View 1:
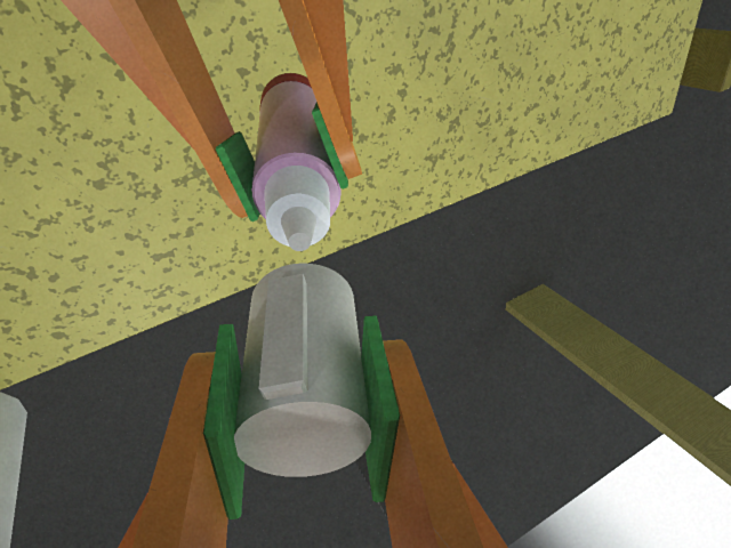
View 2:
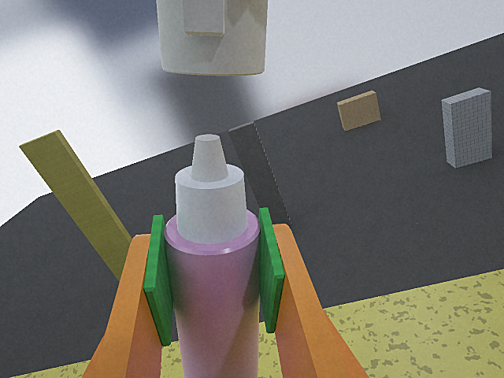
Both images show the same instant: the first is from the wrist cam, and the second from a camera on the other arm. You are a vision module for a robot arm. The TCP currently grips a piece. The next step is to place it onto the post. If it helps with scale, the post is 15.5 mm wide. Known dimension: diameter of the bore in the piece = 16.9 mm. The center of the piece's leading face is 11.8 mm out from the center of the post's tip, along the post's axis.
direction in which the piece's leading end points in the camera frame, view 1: [-0.11, -0.63, 0.77]
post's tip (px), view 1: x=299, y=242
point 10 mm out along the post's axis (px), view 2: x=204, y=83
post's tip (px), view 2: x=207, y=137
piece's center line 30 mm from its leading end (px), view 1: x=303, y=442
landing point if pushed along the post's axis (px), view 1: x=301, y=265
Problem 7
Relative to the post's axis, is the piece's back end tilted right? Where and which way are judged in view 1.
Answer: no
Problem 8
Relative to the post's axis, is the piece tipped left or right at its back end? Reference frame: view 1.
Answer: left
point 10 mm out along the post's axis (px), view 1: x=301, y=272
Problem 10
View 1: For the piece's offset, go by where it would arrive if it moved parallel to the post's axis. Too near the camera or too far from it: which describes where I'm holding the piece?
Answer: Too far from it.
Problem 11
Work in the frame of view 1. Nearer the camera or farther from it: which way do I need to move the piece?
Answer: Nearer the camera.
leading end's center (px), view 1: x=303, y=302
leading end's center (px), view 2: x=214, y=70
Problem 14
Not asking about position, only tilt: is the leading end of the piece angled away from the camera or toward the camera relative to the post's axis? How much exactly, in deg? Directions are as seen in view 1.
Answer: 0°
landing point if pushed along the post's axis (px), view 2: x=216, y=129
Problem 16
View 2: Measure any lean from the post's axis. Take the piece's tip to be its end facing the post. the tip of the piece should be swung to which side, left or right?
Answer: right
